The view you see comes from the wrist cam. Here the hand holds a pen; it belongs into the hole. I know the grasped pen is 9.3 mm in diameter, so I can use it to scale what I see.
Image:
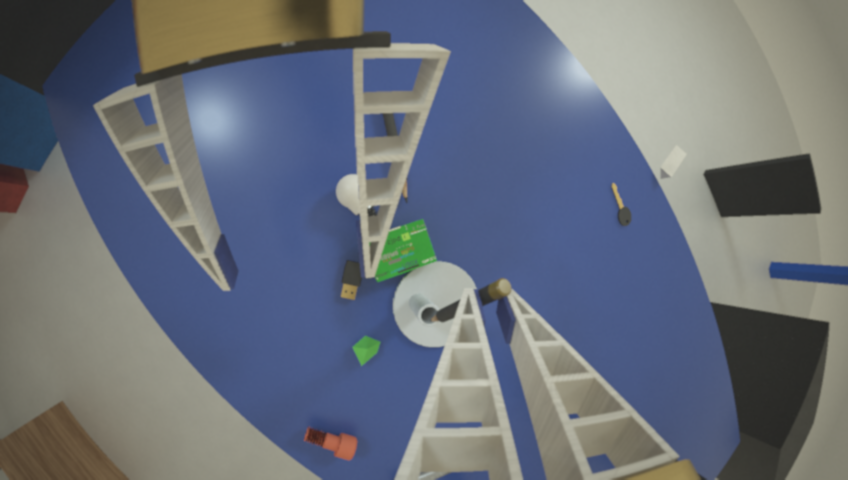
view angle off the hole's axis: 18.5°
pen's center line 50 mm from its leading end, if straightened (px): (448, 341)
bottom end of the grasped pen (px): (430, 321)
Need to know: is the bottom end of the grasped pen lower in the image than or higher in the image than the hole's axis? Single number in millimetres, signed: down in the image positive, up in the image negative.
4
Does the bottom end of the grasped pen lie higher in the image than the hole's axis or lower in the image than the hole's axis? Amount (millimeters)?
lower, 4 mm
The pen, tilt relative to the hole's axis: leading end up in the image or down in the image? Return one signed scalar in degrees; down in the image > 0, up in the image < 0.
23.7
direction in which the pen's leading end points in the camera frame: [-0.38, 0.39, 0.84]
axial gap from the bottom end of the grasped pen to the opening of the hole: 2 mm
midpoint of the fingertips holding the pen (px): (486, 300)
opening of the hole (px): (429, 315)
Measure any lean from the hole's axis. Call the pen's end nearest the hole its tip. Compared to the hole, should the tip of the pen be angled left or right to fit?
Right.
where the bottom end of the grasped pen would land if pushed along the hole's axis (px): (429, 320)
